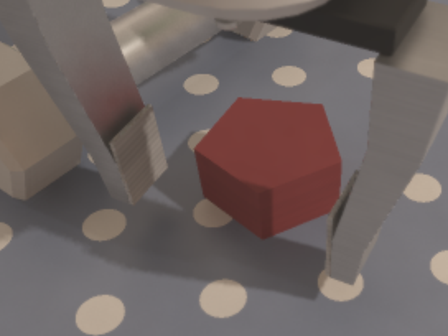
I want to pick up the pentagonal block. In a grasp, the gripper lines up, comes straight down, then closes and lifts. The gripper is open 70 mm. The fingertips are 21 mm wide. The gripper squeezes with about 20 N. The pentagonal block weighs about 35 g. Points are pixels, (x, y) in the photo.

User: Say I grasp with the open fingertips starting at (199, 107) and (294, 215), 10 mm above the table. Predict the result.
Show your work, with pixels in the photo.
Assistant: Way in: clear.
The fingers overlap it by 13 mm from their tips.
Width at the pads: 48 mm
Once gripped, the pads press on it head-on.
Weight: about 35 g
Center of mass: (272, 164), 6 mm horizontally from the middle of where it's gripped
The pads can hold that.
Answer: It's held firmly, and lifts cleanly.
